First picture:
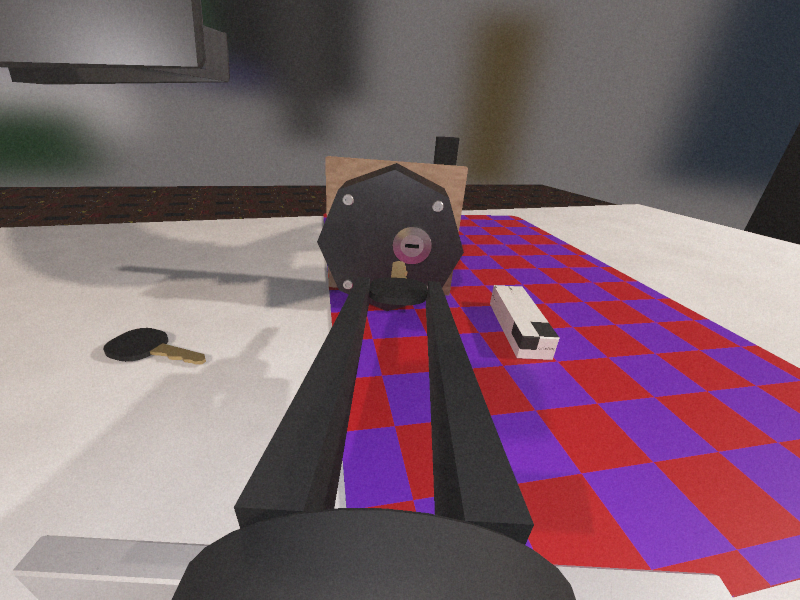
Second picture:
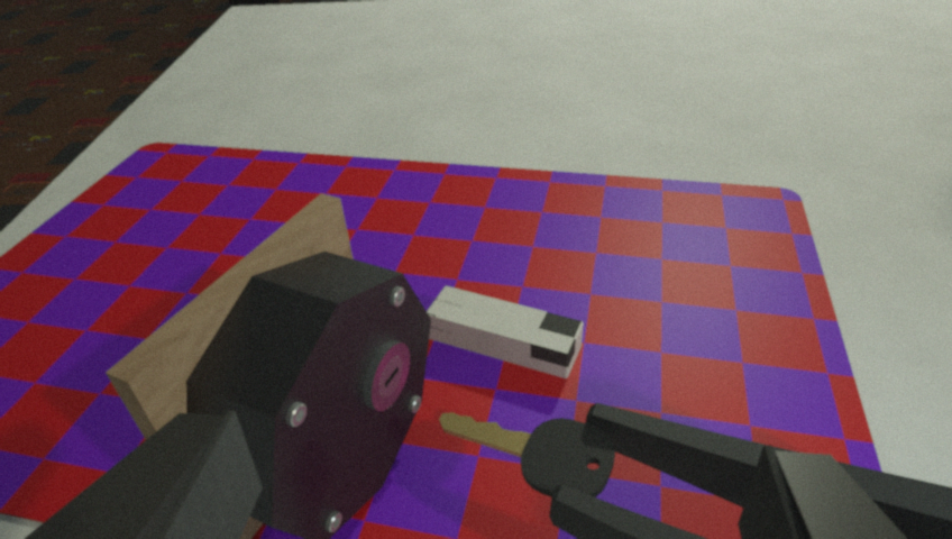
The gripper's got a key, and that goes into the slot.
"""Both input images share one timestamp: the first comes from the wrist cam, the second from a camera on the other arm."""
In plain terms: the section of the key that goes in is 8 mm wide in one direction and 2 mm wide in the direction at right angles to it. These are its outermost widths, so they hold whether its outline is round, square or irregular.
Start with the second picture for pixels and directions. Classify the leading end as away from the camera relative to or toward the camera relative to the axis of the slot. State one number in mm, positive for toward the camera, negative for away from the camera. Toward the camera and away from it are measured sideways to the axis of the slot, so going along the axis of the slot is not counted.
1.5
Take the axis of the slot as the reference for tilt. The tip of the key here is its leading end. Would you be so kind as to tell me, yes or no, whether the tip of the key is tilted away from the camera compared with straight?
Yes
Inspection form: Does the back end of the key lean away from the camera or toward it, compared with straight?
The back end leans 4° toward the camera.
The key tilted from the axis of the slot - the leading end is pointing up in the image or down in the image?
Down
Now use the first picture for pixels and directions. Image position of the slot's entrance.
(412, 246)
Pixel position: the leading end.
(400, 262)
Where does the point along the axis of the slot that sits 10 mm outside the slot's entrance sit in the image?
(412, 251)
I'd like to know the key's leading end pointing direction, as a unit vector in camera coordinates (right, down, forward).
[0.02, -0.39, 0.92]
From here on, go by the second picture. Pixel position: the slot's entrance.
(391, 376)
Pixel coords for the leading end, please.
(441, 418)
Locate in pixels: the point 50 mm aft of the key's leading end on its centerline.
(594, 466)
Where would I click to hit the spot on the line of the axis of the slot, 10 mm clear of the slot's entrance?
(417, 386)
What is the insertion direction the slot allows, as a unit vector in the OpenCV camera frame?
[-0.90, -0.24, 0.37]
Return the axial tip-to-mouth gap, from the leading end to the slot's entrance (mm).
22.2 mm
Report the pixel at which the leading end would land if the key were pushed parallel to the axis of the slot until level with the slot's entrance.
(382, 396)
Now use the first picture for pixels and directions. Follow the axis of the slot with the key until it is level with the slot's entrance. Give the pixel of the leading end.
(400, 249)
